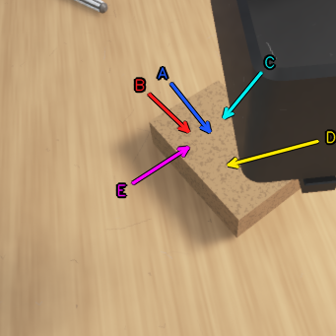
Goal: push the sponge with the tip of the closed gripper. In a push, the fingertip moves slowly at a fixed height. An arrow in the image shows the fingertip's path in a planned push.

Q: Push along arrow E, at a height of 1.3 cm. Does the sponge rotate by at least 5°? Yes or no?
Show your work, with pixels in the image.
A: The push goes from (133, 183) to (187, 148).
In the image, it goes mostly right.
The center of mass is at (226, 153).
The push's line passes above the center of mass.
Pushing right, above the center of mass, turns it clockwise.
Answer: Yes
